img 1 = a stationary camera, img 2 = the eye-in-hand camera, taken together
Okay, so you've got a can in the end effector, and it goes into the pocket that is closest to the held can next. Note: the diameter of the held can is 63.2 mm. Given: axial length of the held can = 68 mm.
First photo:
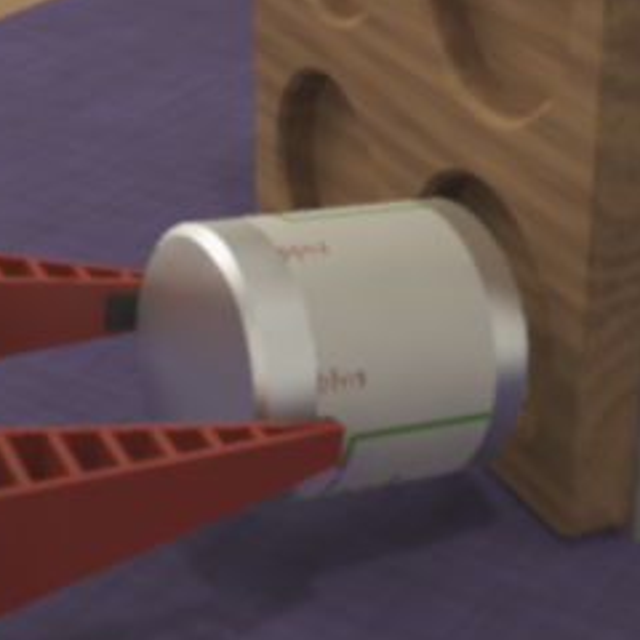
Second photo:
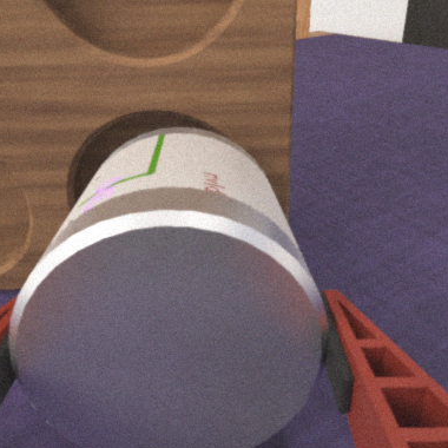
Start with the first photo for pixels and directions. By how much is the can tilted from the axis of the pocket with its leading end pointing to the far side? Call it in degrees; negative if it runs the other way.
6
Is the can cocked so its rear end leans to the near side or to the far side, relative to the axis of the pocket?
Near side
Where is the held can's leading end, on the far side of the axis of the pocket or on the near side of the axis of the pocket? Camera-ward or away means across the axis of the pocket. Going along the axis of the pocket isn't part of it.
Near side
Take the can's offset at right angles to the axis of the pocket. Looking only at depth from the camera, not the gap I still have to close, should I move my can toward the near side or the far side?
Toward the far side.
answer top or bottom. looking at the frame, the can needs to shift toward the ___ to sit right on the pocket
top
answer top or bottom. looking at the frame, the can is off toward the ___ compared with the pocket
bottom
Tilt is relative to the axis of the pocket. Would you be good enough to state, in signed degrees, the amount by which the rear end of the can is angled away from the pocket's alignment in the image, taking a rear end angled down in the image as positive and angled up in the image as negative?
-4°
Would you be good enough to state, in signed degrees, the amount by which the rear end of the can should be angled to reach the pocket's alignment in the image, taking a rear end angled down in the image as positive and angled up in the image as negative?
+4°
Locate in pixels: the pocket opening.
(474, 308)
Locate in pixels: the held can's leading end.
(453, 332)
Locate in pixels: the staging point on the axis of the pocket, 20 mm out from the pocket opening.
(400, 324)
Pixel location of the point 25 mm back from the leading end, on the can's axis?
(361, 345)
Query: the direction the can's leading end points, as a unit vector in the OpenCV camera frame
[0.90, -0.08, 0.43]
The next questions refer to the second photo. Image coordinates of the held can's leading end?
(182, 217)
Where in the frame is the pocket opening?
(162, 201)
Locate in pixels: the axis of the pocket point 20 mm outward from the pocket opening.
(154, 232)
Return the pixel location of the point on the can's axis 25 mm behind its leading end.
(179, 253)
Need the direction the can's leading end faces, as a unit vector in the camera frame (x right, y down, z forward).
[-0.06, -0.36, 0.93]
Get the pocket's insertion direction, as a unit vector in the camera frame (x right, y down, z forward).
[0.00, -0.46, 0.89]
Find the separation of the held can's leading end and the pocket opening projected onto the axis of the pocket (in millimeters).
10.4
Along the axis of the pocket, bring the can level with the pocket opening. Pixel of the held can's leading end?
(184, 202)
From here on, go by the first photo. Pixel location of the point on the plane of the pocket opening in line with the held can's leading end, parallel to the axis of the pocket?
(491, 324)
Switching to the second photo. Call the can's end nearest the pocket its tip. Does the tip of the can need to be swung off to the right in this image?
Yes.
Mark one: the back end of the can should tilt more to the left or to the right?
left
